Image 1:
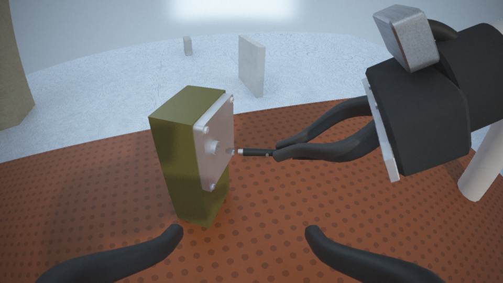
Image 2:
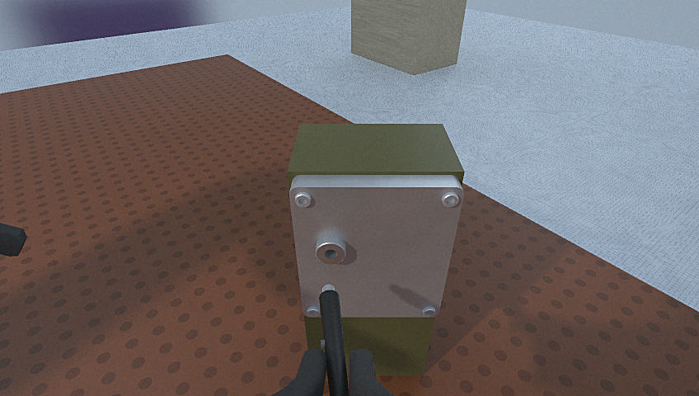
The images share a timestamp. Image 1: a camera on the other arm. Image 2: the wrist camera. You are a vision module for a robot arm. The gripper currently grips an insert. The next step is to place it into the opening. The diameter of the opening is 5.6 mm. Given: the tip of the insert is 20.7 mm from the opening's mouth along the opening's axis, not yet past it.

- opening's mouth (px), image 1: (217, 148)
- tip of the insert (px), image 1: (238, 151)
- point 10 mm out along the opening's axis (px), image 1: (227, 150)
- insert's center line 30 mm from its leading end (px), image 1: (271, 152)
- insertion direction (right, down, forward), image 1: [-0.95, -0.20, 0.22]
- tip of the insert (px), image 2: (328, 289)
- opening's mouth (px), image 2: (330, 254)
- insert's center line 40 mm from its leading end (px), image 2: (337, 377)
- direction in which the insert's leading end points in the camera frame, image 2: [-0.12, -0.47, 0.87]
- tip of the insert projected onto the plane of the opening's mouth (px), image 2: (330, 252)
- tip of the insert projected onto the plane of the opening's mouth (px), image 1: (217, 147)
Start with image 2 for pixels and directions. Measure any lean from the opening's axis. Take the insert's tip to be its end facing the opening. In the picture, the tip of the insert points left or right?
left
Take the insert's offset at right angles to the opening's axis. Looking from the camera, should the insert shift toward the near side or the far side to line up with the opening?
Far side
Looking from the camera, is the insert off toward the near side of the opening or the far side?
Near side
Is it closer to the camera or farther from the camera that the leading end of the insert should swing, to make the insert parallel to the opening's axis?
closer
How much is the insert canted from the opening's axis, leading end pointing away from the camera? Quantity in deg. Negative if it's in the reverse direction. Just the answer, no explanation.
+9
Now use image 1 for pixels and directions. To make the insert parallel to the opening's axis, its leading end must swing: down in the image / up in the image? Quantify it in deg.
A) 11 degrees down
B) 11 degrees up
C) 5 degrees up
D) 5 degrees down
B
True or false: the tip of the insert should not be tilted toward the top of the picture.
False
